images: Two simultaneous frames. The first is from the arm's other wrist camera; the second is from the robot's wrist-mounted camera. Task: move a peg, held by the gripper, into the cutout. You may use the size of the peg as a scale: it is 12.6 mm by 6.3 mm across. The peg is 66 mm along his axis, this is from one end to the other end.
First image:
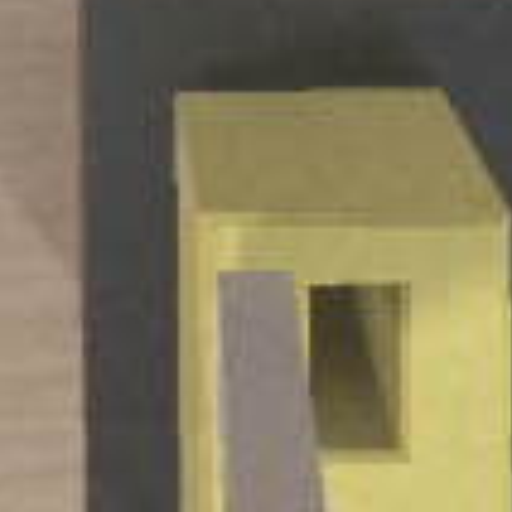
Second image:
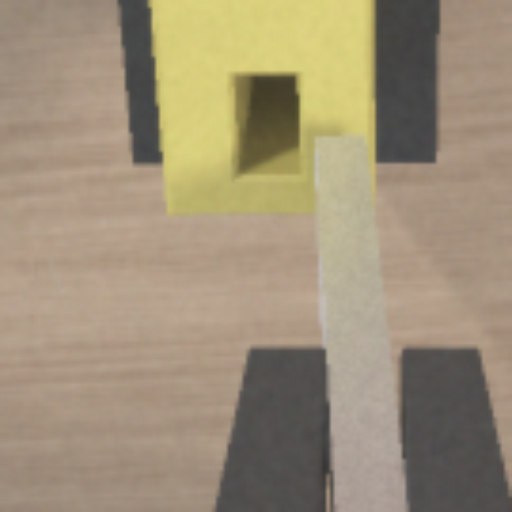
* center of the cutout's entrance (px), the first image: (356, 371)
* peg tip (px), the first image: (254, 346)
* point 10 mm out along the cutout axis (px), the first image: (375, 432)
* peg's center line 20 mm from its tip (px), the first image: (266, 471)
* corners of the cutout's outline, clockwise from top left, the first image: (308, 287), (401, 286), (403, 455), (310, 456)
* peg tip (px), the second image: (340, 178)
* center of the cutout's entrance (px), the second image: (267, 128)
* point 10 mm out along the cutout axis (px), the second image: (262, 167)
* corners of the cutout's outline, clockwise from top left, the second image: (233, 77), (297, 76), (300, 177), (238, 178)
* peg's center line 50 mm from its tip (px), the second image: (362, 445)
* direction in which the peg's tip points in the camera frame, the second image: [-0.05, -0.48, 0.88]
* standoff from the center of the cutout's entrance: 5 mm
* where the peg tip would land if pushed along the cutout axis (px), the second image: (341, 159)
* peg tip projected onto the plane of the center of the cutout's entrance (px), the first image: (249, 318)

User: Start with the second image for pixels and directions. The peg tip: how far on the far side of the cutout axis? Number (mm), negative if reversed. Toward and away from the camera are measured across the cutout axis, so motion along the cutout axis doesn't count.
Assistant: 4

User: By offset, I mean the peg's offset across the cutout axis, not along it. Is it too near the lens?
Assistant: No

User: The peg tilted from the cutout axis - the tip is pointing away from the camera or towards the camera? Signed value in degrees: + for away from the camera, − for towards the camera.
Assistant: -1

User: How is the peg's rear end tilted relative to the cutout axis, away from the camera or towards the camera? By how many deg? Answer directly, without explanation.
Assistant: away, 1°

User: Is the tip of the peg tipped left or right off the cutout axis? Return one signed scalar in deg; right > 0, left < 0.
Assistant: -3

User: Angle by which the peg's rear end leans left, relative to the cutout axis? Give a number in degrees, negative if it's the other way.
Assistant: -3

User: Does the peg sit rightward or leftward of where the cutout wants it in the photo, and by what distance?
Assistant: Rightward, 10 mm

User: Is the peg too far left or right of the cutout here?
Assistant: right

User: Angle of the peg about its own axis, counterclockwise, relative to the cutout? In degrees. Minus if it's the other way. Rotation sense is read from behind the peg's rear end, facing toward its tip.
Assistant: 0

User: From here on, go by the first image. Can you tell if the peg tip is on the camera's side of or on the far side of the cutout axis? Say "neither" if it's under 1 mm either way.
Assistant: camera's side

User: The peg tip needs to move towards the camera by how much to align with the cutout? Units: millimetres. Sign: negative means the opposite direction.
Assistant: -7

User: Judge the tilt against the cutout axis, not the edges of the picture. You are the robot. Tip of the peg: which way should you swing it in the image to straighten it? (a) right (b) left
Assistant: b

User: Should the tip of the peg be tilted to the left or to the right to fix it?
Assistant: The tip should be tilted to the left.
